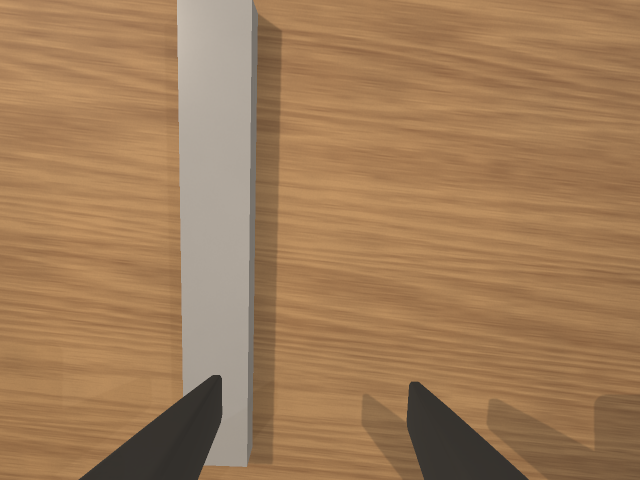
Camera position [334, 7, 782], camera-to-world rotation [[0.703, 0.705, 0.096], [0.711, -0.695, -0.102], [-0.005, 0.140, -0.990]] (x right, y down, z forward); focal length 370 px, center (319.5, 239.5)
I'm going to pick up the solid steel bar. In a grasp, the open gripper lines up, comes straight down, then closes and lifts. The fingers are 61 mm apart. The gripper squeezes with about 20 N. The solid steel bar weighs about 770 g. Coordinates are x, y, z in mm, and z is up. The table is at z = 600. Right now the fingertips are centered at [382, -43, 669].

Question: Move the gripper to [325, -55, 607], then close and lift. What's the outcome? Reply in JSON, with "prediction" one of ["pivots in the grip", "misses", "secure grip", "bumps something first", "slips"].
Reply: {"prediction": "secure grip"}

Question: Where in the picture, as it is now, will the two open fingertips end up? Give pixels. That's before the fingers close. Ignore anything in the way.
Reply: [153, 262] and [279, 266]

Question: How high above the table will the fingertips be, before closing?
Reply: 7 mm

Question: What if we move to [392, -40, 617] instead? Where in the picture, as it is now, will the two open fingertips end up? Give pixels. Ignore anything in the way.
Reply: [272, 345] and [402, 349]

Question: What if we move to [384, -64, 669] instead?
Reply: [183, 443] and [365, 449]

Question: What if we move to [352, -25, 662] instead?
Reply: [198, 291] and [380, 297]

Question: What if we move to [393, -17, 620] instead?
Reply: [307, 315] and [440, 320]

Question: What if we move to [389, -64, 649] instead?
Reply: [213, 414] and [368, 420]

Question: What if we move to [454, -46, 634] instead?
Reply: [356, 466] and [494, 470]
